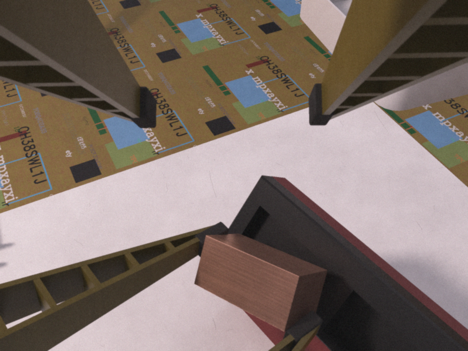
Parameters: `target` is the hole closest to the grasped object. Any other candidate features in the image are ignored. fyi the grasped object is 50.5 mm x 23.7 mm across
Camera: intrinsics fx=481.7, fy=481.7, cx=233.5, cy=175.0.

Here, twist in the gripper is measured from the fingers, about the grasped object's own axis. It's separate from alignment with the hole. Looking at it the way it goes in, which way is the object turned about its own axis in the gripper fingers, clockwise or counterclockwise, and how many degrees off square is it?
20° counterclockwise

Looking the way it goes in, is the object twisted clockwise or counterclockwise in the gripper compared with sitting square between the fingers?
It's twisted counterclockwise in the gripper.

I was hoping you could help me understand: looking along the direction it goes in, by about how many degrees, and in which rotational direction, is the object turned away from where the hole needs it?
20° counterclockwise

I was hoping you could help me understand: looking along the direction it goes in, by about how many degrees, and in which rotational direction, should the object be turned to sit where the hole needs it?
20° clockwise

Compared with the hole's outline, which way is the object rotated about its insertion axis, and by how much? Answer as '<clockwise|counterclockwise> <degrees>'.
counterclockwise 20

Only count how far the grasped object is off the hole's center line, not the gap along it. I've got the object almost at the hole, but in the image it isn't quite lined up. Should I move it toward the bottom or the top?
top

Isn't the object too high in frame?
No
